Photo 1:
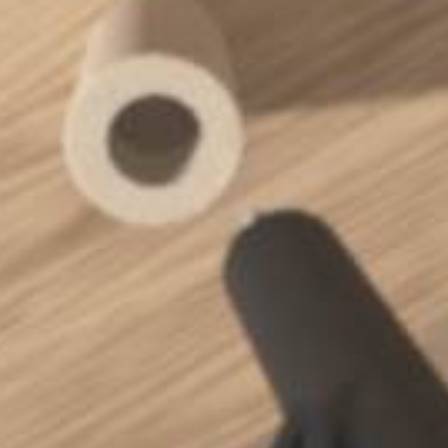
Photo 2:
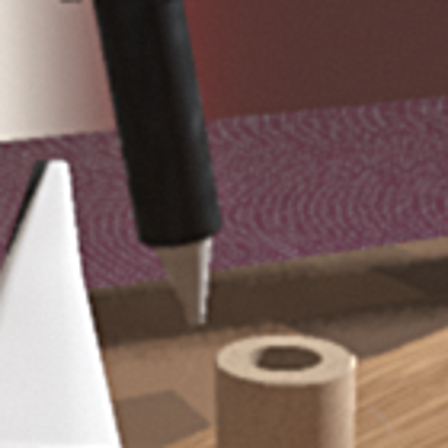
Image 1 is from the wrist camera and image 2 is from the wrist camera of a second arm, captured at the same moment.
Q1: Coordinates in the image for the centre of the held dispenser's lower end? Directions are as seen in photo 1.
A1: (253, 216)

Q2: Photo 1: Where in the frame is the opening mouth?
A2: (155, 140)

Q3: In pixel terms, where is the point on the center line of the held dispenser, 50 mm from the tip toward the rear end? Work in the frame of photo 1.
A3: (354, 386)

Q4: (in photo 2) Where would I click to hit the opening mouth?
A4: (284, 358)

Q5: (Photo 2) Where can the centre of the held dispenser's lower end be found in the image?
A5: (197, 322)

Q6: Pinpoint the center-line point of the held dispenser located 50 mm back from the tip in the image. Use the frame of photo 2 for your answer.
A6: (149, 66)

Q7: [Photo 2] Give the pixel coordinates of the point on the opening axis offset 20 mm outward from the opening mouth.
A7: (283, 254)

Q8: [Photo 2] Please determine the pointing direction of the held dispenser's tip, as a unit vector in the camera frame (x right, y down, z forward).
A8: [0.18, 0.96, 0.19]

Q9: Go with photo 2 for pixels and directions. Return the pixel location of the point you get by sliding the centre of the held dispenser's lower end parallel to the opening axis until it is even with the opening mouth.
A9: (197, 348)

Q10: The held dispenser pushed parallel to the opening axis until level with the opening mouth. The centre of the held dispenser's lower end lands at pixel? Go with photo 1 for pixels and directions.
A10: (250, 204)

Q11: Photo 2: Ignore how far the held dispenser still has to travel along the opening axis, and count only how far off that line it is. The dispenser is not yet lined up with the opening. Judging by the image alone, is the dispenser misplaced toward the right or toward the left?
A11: Toward the left

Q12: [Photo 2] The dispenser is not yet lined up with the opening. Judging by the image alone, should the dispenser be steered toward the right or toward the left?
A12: Toward the right

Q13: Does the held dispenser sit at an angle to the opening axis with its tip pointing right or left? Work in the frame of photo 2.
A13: right

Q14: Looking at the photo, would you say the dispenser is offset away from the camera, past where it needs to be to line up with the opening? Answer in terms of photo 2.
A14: Yes

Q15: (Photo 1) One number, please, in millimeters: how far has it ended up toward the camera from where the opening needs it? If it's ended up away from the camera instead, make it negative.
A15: -11 mm
